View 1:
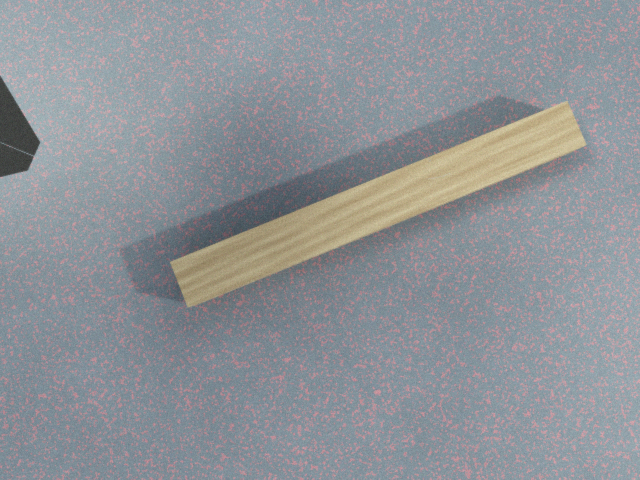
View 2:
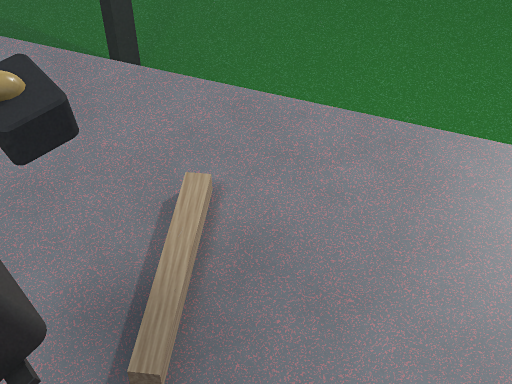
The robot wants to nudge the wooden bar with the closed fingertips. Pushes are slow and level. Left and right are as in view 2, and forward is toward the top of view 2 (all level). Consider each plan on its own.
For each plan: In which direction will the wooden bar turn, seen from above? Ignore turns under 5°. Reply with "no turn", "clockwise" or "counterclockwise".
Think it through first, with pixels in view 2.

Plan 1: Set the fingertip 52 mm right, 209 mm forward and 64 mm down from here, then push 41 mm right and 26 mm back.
Center of mass: (175, 268)
Path: (160, 172) to (207, 193)
Looking along the push, its line passes 75 mm left of the center of mass.
Pushing on the left turns it clockwise.
Answer: clockwise

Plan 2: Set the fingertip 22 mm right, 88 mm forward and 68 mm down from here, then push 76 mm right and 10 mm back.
Center of mass: (175, 268)
Path: (104, 287) to (206, 297)
Looking along the push, its line passes 25 mm right of the center of mass.
Pushing on the right turns it counterclockwise.
Answer: counterclockwise

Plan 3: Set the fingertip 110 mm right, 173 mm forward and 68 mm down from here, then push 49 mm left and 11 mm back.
Center of mass: (175, 268)
Path: (227, 205) to (166, 215)
Looking along the push, its line passes 56 mm right of the center of mass.
Pushing on the right turns it counterclockwise.
Answer: counterclockwise
